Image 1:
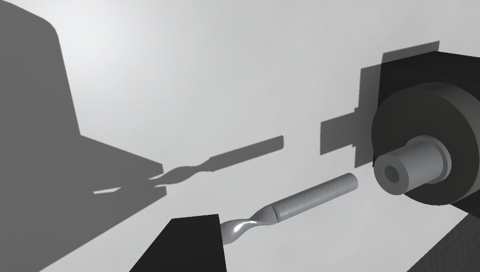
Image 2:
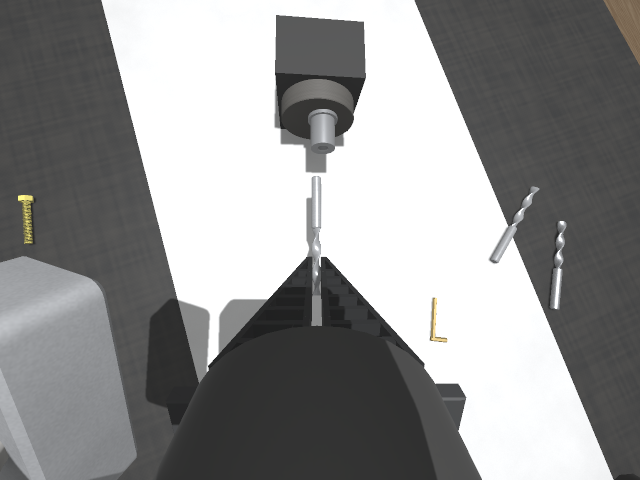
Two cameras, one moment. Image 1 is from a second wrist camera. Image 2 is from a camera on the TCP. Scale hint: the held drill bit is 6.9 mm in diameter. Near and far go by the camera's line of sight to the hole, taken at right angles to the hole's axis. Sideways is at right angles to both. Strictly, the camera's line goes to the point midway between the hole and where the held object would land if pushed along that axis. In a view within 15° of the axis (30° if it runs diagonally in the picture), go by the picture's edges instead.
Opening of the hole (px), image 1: [390, 174]
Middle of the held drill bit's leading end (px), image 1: [352, 180]
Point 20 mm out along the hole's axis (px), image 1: [355, 190]
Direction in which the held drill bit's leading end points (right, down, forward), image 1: [0.86, -0.25, 0.44]
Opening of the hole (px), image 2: [322, 148]
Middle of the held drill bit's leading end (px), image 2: [316, 177]
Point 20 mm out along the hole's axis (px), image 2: [323, 174]
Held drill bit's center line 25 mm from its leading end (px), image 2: [316, 211]
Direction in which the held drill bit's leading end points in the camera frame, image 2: [-0.01, -0.99, 0.15]
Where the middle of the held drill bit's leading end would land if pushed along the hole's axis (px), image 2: [316, 148]
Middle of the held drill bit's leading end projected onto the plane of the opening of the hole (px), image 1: [391, 164]
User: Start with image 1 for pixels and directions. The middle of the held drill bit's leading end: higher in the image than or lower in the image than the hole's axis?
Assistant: Higher
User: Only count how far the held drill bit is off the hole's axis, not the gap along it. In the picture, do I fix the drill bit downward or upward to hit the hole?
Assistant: Fix it downward in the picture.
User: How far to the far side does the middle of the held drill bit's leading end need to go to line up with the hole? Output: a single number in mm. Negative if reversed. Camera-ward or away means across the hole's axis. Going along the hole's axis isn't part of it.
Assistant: 3.1
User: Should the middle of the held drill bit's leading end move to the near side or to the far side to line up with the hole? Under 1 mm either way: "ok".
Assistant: Far side
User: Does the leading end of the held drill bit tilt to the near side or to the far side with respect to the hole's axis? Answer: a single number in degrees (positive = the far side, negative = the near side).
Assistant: 0.0
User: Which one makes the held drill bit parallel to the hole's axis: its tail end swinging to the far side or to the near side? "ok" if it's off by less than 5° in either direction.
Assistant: ok
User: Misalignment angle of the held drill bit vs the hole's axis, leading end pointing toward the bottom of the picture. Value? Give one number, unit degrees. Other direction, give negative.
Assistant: 0.0
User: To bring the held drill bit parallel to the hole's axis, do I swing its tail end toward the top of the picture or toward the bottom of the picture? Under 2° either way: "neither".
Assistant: neither
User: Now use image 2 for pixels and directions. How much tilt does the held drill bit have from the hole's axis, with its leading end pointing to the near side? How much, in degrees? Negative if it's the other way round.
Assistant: 0.0
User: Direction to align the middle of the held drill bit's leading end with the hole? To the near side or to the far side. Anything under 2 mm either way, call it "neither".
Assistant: neither
